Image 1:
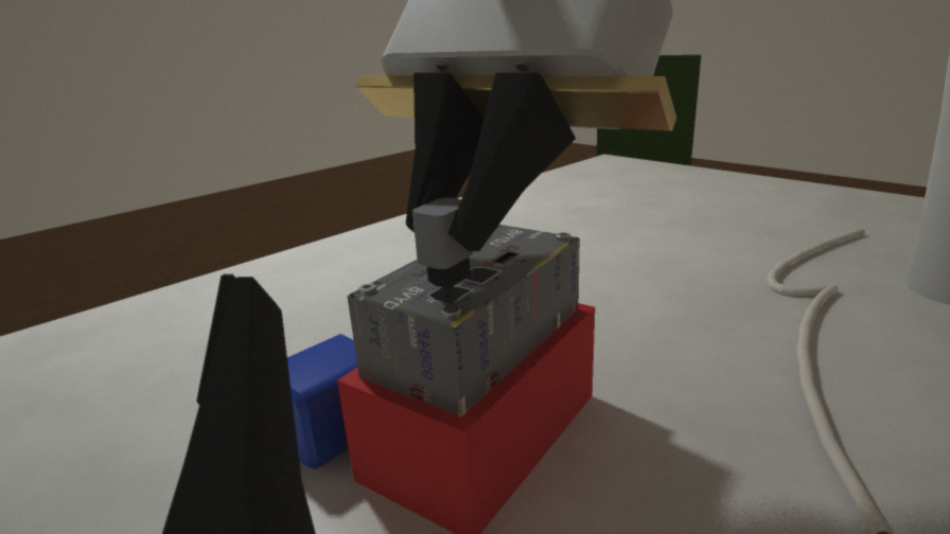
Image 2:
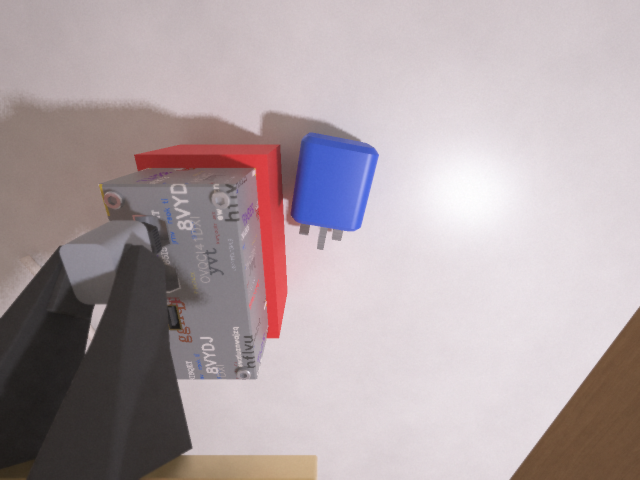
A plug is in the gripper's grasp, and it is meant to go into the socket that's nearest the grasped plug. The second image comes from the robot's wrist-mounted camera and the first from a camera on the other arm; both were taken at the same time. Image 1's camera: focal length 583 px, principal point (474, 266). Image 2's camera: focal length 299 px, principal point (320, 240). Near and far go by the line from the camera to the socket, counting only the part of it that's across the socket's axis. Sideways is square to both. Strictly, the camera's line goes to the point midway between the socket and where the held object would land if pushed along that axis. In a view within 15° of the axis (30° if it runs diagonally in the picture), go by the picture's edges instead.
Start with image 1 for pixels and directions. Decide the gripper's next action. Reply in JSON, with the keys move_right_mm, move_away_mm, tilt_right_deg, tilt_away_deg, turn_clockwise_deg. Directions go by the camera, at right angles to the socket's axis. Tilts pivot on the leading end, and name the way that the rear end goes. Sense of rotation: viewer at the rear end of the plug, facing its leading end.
{"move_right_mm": 0.0, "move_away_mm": 0.0, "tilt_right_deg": 0, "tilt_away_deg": 0, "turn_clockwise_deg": 0}
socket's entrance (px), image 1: (448, 293)
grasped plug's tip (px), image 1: (447, 279)
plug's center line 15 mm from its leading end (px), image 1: (444, 241)
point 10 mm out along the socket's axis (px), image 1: (446, 268)
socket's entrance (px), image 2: (153, 232)
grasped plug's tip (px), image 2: (145, 238)
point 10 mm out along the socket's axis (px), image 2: (138, 242)
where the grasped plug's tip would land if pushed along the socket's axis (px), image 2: (153, 232)
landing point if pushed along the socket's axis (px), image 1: (448, 293)
